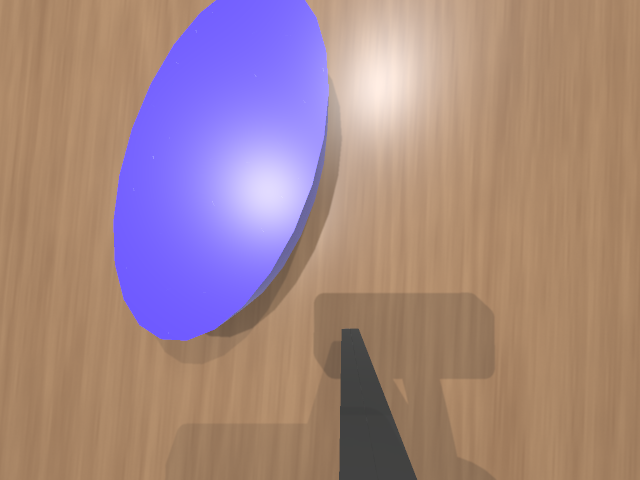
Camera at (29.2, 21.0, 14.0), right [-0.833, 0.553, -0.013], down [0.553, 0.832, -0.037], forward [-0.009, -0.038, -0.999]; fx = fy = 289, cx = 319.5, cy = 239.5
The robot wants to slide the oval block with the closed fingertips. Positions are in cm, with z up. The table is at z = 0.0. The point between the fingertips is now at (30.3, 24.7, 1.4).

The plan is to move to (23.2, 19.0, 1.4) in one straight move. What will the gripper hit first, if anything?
Nothing
